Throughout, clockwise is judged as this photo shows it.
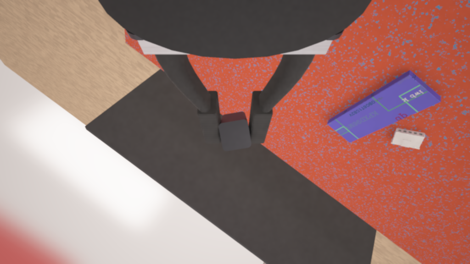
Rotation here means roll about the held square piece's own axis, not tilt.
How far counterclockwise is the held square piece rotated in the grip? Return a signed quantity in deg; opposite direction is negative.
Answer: 10

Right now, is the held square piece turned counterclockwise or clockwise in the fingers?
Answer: Counterclockwise

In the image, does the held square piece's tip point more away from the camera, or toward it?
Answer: Away
